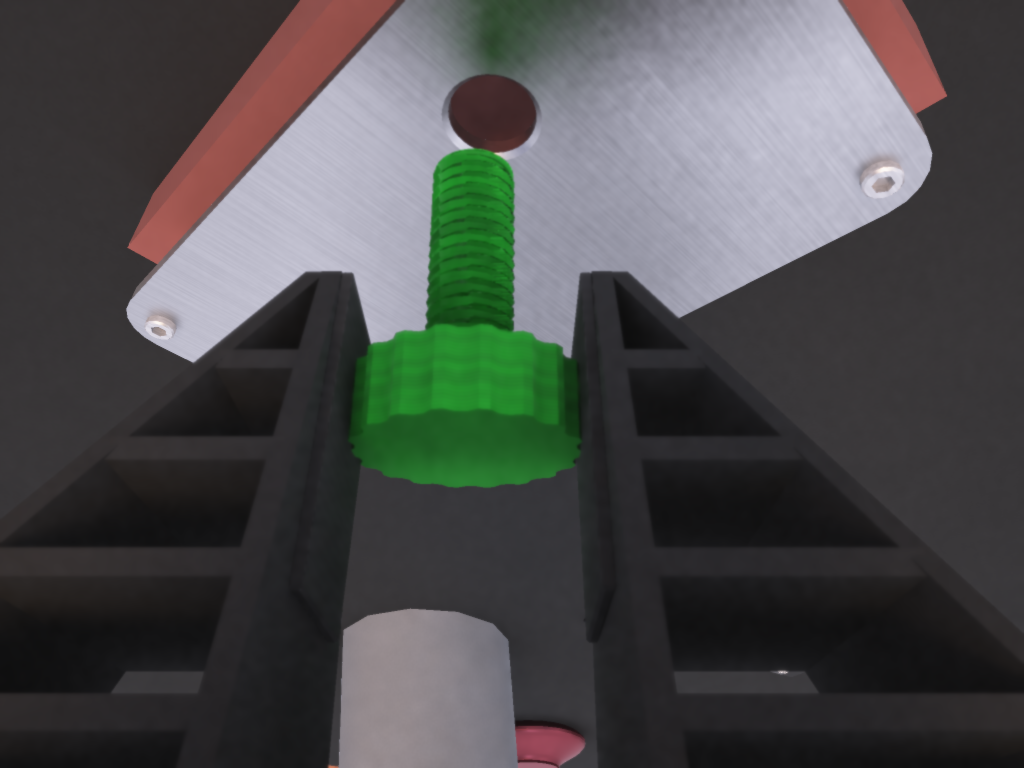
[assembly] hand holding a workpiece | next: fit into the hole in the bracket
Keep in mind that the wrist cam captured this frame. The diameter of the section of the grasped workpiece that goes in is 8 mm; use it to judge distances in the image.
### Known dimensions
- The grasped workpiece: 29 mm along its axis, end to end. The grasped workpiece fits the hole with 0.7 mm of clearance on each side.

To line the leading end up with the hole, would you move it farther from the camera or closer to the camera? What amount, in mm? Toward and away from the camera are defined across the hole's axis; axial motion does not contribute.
0.4 mm farther
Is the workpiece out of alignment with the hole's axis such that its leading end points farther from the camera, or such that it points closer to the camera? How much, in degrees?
9.8° closer
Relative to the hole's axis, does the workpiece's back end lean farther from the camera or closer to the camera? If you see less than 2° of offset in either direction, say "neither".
Farther
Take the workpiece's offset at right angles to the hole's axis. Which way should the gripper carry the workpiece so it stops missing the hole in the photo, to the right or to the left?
It should carry it to the right.
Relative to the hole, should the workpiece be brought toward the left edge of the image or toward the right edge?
It should be brought toward the right edge.
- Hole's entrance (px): (491, 119)
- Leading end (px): (474, 174)
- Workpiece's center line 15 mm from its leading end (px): (470, 308)
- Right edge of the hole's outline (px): (535, 127)
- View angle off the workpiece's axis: 50.0°
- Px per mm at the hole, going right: 9.6
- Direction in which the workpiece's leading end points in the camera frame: [0.00, -0.91, 0.42]
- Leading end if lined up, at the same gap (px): (483, 179)
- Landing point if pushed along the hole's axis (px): (482, 115)
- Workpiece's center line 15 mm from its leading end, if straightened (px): (456, 289)
